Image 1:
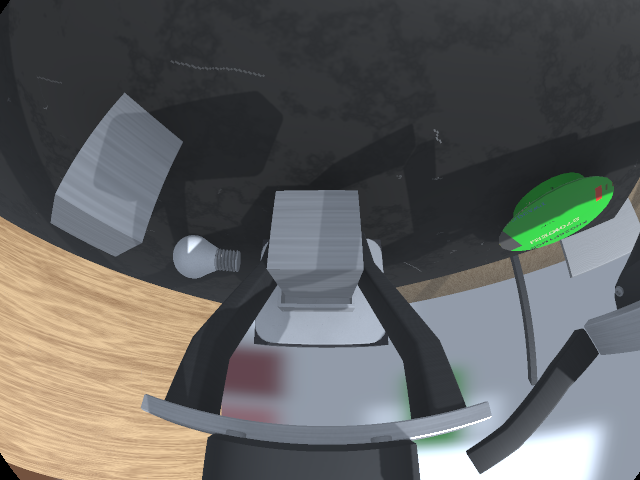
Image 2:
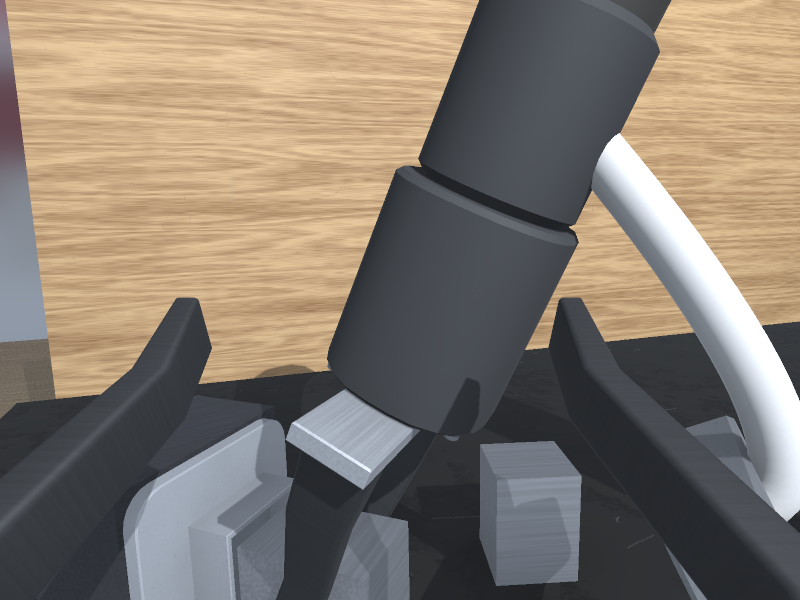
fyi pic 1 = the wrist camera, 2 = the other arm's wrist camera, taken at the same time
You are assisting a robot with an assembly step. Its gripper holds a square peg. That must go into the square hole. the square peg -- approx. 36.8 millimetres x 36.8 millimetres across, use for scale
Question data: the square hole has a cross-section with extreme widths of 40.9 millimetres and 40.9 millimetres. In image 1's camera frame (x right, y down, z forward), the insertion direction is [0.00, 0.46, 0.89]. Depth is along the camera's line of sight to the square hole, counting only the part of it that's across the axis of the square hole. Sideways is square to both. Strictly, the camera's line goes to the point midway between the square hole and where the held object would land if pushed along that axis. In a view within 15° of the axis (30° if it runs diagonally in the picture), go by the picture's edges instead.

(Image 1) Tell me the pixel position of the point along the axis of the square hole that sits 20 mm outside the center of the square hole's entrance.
(315, 258)
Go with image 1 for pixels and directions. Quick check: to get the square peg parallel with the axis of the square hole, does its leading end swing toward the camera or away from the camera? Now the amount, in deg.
0°
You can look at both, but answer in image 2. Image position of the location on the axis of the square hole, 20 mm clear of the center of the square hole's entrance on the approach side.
(313, 569)
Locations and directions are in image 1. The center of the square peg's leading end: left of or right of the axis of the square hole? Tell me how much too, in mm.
1.8 mm right
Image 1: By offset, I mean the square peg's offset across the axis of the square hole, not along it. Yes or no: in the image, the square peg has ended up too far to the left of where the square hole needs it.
No
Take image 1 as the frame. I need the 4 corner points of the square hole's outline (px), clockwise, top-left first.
(285, 239), (349, 239), (352, 303), (280, 303)
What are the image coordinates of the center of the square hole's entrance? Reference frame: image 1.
(316, 270)
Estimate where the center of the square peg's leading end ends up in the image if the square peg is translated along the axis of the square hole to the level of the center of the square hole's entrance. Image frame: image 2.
(266, 563)
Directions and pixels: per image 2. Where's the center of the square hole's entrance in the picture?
(269, 558)
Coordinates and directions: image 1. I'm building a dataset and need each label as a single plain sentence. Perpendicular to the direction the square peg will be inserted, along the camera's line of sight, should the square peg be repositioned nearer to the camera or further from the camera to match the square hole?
It should be repositioned nearer to the camera.
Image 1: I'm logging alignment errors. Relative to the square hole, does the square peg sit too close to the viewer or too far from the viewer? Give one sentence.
It sits too far from the viewer.
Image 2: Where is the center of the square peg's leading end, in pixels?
(270, 564)
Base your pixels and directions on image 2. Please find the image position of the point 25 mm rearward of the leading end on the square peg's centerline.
(327, 579)
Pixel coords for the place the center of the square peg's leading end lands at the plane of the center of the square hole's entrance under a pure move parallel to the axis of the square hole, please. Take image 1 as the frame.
(319, 268)
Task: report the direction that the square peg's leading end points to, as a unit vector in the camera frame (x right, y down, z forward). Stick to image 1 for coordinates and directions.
[0.00, 0.46, 0.89]
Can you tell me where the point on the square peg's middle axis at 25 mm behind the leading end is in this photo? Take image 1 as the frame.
(317, 250)
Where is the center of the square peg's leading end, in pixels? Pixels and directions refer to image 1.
(319, 267)
